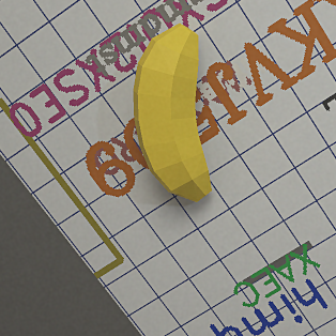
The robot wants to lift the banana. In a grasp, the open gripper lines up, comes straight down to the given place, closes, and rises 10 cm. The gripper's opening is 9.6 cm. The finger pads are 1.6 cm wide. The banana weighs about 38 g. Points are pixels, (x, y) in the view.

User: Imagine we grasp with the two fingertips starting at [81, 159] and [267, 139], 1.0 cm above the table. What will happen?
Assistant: It's held firmly, and lifts cleanly.
